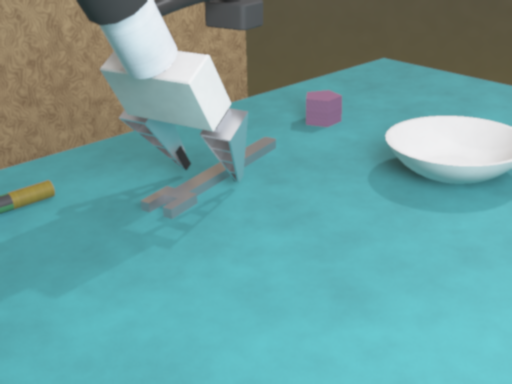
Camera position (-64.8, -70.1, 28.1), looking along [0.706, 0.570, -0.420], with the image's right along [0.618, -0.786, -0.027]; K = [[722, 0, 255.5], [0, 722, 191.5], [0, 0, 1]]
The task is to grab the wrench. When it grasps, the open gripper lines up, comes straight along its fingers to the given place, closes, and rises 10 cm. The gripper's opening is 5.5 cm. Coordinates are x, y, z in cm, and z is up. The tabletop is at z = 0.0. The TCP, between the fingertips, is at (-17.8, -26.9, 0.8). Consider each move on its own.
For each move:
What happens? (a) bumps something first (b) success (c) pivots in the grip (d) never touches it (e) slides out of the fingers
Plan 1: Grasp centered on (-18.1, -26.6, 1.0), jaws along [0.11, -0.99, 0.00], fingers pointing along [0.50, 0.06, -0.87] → b
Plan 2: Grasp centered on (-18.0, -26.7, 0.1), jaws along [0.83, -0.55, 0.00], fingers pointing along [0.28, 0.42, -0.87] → a
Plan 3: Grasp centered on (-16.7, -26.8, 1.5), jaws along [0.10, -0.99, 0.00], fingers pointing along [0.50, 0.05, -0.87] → d
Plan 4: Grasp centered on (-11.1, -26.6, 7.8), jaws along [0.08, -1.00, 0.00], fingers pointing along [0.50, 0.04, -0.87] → d
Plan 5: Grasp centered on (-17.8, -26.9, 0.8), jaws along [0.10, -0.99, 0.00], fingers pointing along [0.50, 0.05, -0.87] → b
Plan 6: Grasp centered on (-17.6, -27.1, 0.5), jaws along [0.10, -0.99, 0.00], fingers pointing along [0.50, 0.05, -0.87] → b
